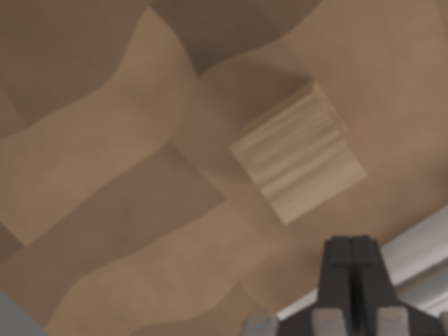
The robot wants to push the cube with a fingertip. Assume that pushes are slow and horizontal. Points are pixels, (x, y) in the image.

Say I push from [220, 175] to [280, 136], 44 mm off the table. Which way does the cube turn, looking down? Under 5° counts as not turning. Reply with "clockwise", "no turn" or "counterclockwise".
clockwise
